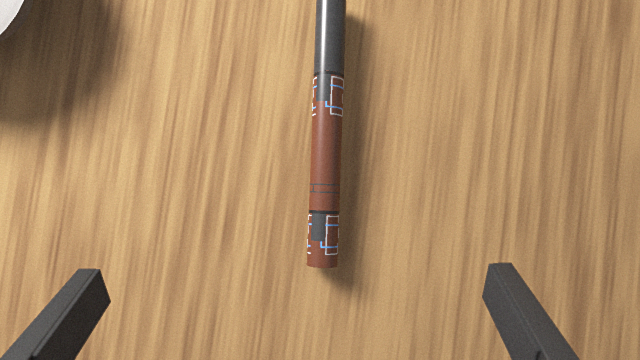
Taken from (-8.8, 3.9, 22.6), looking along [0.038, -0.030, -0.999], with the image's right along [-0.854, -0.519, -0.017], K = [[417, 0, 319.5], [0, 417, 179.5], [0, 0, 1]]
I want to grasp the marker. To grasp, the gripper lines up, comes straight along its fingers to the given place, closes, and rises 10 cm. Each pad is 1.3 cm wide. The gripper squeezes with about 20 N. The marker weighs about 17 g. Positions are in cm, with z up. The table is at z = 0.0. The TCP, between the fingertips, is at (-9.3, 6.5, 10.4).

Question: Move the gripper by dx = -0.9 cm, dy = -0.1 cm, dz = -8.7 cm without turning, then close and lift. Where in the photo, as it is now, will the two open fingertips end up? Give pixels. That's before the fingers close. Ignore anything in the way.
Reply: (214, 258) and (436, 254)

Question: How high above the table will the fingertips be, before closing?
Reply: 1.7 cm

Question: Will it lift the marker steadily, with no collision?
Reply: No.

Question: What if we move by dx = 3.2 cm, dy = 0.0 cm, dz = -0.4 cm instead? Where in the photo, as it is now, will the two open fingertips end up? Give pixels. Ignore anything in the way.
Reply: (25, 227) and (387, 222)

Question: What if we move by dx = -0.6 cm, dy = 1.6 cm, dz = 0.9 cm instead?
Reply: (76, 356) and (487, 351)
